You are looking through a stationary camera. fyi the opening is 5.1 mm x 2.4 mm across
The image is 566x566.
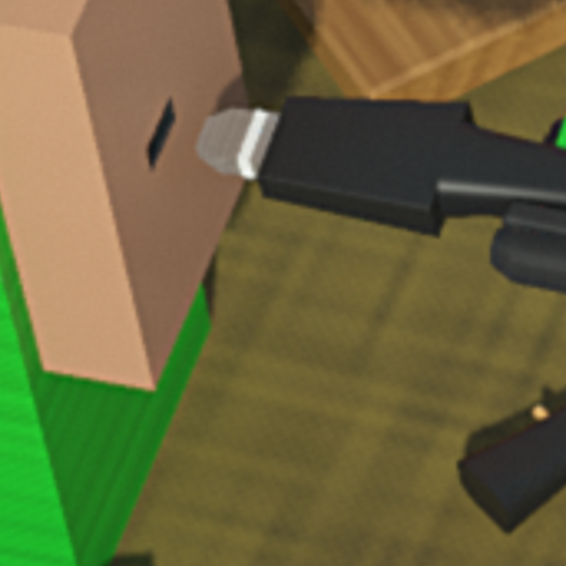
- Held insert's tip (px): x=202, y=137
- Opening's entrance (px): x=161, y=133
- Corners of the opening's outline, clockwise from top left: x=170, y=99, x=174, y=119, x=152, y=168, x=147, y=148
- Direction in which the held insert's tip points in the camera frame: [-0.96, -0.11, 0.24]
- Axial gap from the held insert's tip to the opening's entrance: 2 mm
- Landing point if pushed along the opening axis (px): x=180, y=133
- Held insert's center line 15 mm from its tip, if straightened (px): x=384, y=169
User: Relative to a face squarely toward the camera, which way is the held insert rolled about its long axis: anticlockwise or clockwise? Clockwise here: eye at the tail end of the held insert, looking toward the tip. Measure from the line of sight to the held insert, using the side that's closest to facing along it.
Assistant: Clockwise
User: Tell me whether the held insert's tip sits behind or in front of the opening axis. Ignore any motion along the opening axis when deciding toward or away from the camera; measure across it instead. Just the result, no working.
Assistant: Behind
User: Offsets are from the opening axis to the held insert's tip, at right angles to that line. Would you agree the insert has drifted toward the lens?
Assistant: No
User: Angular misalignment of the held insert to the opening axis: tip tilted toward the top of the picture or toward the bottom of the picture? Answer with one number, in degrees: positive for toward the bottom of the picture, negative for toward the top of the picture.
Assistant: +2.5
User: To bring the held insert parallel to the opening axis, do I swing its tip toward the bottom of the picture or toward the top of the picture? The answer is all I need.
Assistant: Up
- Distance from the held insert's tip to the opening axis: 5 mm
